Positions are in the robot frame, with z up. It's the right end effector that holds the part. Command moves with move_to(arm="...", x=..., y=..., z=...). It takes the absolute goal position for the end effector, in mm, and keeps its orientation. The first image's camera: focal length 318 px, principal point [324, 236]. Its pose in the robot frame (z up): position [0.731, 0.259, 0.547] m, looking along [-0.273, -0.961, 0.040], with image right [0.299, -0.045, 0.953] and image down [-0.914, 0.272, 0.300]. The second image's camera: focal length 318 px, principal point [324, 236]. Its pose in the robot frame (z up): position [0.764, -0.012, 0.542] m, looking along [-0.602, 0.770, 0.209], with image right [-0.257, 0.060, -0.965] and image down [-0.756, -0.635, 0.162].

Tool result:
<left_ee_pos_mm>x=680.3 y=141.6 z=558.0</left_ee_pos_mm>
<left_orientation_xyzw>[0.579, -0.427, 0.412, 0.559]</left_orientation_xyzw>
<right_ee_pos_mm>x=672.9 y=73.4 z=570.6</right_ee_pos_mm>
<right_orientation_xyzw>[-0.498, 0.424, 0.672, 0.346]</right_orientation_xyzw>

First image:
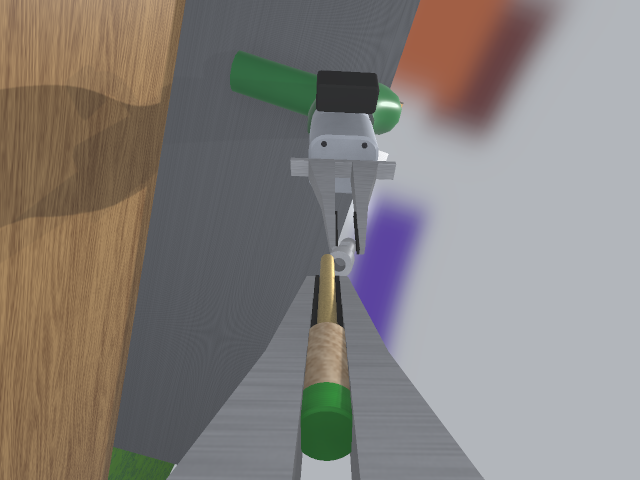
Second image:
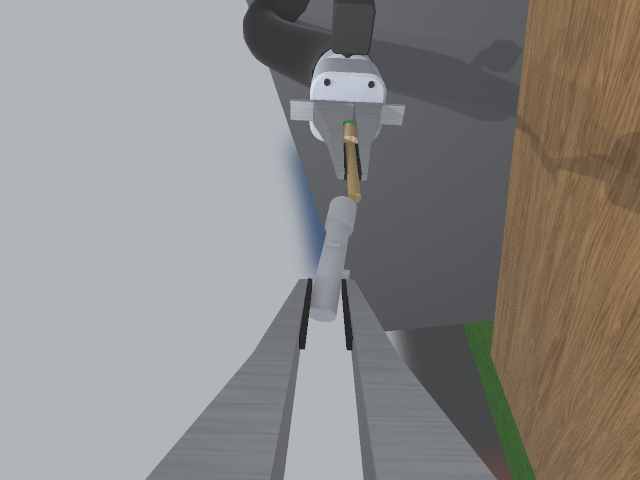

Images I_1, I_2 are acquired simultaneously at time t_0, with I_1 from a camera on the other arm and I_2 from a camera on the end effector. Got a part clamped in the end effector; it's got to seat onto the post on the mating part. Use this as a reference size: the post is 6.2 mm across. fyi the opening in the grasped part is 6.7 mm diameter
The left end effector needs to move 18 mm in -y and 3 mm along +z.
move_to(arm="left", x=680.3, y=123.6, z=561.0)
